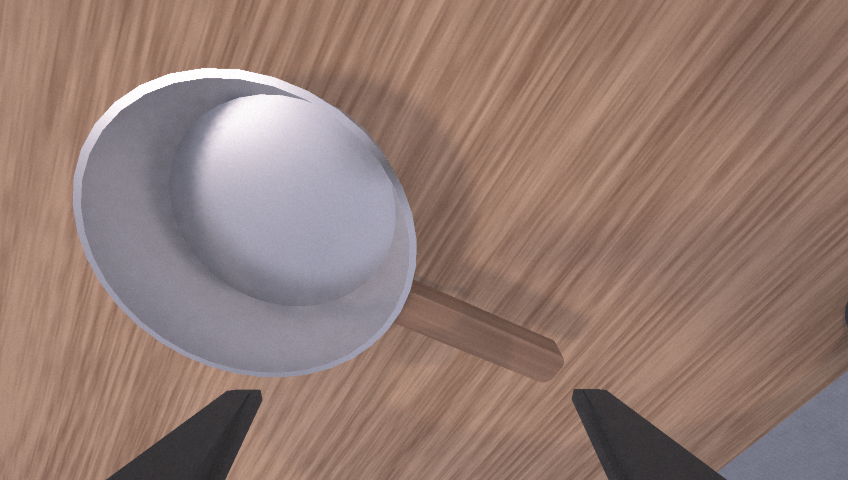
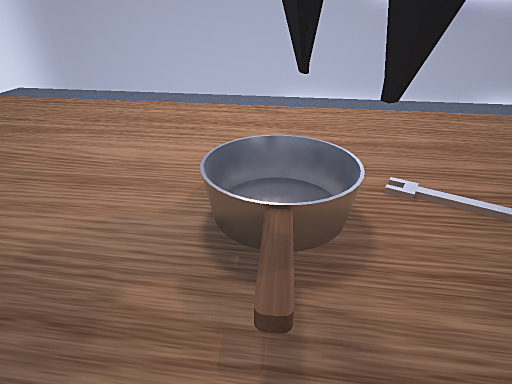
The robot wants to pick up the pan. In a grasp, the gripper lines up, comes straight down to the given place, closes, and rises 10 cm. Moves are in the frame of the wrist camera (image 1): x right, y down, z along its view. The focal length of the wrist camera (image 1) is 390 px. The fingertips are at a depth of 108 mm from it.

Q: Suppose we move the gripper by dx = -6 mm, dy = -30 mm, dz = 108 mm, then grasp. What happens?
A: It swings in the fingers, since they grip too far from its center of mass.

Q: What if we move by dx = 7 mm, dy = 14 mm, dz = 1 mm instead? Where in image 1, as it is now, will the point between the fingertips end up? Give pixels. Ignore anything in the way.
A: [441, 442]

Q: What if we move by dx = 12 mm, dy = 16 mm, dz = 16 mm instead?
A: [457, 424]

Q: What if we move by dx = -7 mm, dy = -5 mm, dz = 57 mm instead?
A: [403, 328]

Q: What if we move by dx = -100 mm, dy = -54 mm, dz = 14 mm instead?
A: [101, 204]

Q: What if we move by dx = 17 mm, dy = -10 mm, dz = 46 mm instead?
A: [463, 323]

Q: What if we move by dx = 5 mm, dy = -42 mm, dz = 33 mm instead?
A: [433, 242]

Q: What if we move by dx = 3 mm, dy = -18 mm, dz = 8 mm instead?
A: [429, 321]
